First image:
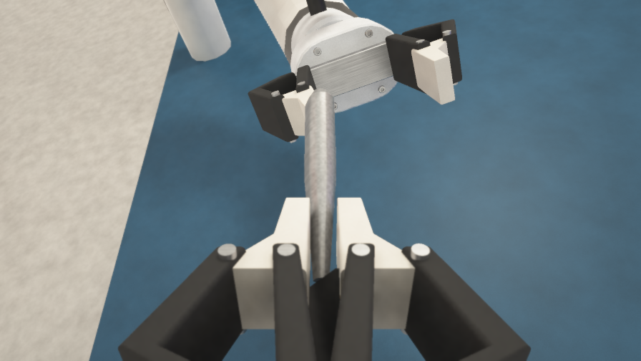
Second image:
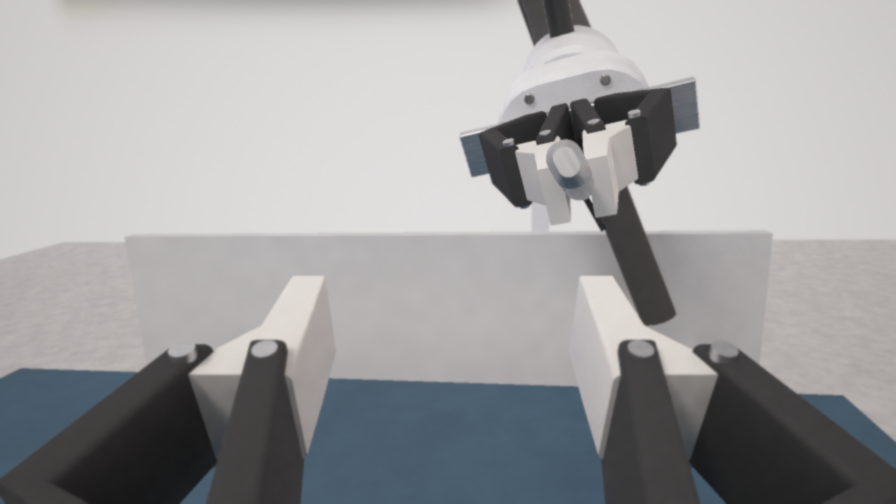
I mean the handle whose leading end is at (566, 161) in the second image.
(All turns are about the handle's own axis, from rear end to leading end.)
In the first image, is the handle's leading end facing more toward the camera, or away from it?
away
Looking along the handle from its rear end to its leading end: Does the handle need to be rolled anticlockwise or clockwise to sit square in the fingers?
anticlockwise
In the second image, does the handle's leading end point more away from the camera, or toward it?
toward
